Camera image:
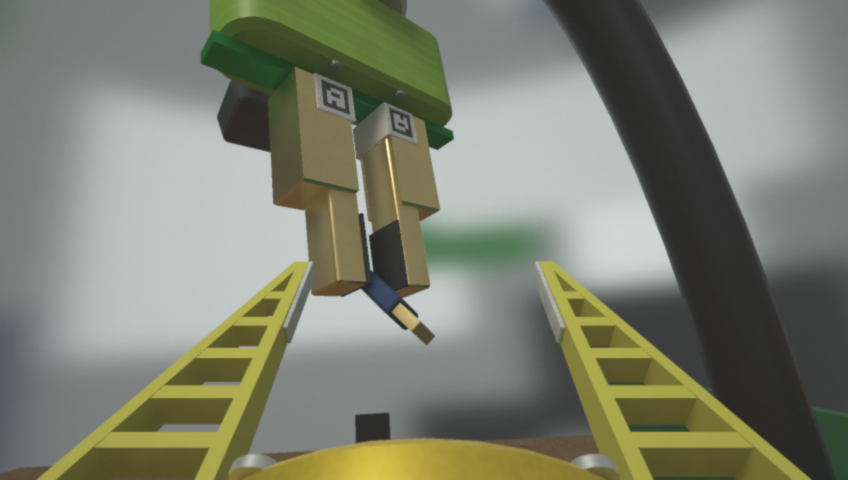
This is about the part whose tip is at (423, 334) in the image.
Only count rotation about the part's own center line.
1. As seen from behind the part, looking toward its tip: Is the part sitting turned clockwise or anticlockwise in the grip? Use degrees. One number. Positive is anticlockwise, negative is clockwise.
+31
